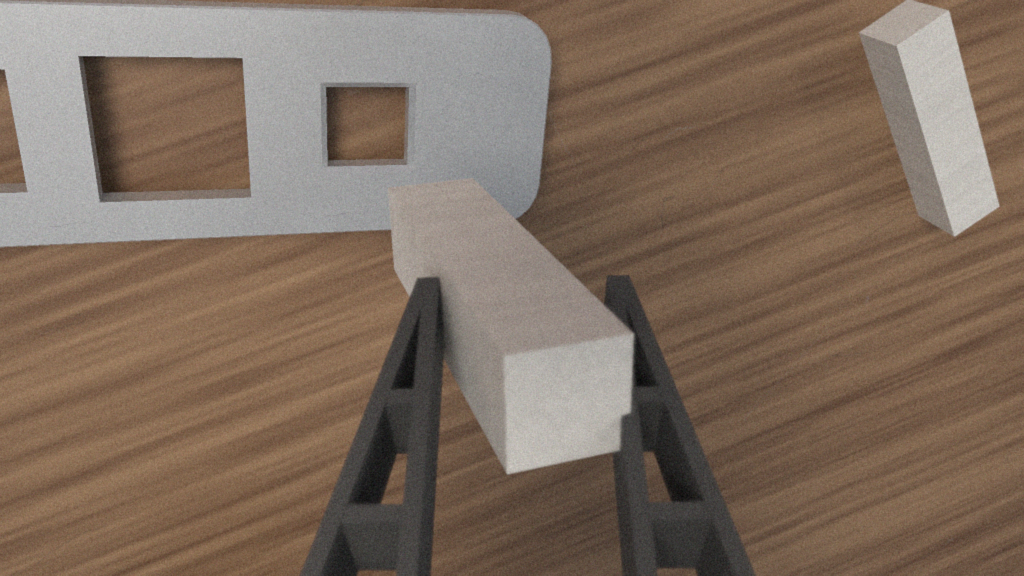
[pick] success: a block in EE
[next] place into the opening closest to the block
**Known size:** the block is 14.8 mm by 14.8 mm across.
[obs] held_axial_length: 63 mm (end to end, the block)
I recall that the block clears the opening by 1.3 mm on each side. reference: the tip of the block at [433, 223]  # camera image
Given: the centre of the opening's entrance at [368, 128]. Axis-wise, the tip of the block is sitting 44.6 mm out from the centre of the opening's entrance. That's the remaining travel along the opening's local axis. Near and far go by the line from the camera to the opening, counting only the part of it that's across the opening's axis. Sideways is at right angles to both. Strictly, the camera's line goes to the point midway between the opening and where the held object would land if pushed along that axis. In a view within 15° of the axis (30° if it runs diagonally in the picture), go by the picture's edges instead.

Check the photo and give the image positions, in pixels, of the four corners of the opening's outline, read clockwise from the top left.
[326, 88], [410, 88], [408, 166], [328, 168]

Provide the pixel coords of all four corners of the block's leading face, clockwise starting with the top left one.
[387, 187], [472, 178], [475, 257], [394, 269]

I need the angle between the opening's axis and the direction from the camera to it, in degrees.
19

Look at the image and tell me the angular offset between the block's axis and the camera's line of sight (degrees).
23

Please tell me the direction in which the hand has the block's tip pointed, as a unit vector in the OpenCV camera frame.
[-0.31, -0.38, 0.87]

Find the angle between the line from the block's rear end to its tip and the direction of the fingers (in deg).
31

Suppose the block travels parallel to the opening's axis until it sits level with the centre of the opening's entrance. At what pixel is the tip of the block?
[390, 141]

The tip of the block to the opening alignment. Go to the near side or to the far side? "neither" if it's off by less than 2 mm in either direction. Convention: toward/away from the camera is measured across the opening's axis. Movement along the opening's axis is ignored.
Near side

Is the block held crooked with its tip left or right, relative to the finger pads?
Left

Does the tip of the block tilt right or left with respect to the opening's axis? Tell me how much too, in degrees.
4 deg left

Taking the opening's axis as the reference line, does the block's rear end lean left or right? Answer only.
Right

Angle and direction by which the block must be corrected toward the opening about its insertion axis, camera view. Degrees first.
4° clockwise

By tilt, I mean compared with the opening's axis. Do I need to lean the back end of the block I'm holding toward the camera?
No.
